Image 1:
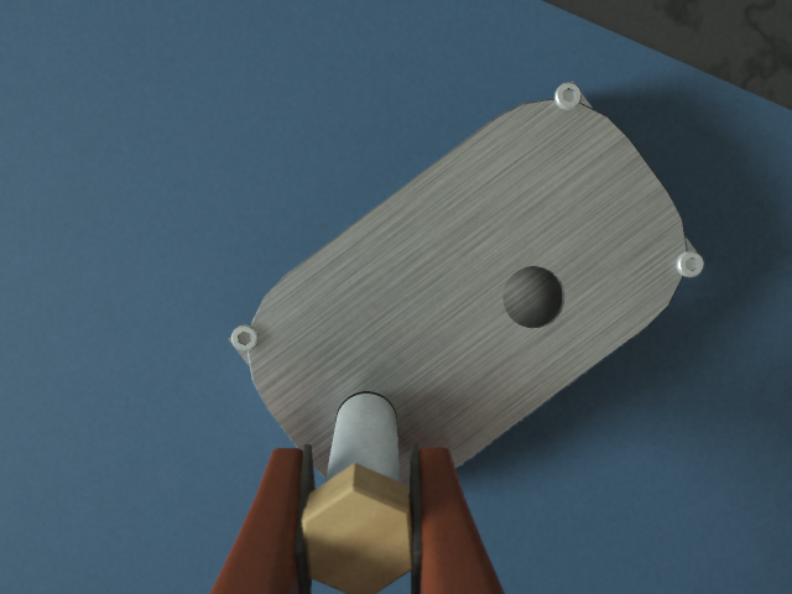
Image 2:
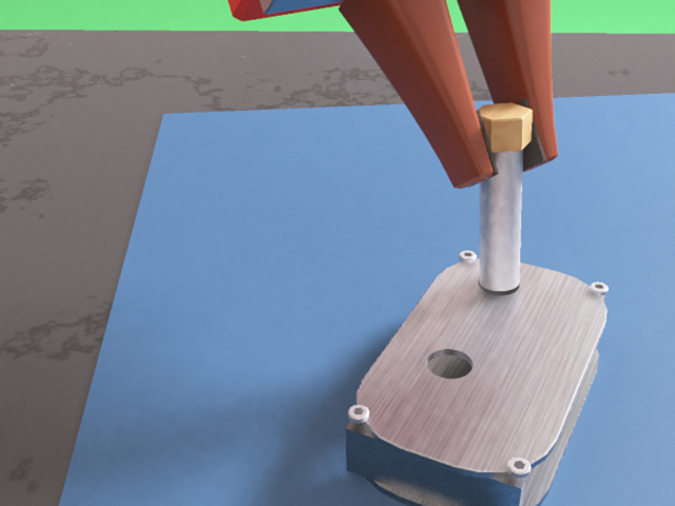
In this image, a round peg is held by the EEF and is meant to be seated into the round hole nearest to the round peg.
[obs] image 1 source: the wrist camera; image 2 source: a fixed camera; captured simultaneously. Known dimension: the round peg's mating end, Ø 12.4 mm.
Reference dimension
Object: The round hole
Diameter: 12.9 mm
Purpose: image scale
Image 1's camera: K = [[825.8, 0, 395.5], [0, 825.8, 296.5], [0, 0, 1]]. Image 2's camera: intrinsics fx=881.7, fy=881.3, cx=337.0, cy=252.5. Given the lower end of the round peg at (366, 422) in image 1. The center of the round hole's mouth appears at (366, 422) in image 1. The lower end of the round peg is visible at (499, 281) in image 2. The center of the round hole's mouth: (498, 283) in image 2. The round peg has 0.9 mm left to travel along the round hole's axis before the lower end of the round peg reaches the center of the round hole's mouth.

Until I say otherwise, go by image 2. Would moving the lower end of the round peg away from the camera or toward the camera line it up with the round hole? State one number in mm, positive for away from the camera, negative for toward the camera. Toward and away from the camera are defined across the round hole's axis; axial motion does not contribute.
0.0
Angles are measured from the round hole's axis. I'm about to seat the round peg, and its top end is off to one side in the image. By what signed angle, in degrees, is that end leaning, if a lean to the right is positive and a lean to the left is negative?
-4°
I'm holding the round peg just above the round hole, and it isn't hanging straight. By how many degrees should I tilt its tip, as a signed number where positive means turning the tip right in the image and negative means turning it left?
-4°
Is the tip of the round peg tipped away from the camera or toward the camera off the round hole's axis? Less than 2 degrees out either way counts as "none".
toward
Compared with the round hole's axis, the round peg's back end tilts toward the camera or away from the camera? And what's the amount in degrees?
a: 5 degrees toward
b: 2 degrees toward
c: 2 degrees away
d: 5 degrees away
d
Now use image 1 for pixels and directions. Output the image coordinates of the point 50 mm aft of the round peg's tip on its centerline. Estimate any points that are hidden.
(359, 528)
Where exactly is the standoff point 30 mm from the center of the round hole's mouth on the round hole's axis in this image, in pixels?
(363, 456)
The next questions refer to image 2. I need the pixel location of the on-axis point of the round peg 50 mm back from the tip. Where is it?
(501, 129)
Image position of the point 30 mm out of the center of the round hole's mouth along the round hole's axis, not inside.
(506, 200)
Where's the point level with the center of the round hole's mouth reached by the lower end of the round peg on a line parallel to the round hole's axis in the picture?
(498, 283)
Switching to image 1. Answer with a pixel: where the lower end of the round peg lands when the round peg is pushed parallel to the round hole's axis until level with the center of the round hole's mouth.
(366, 421)
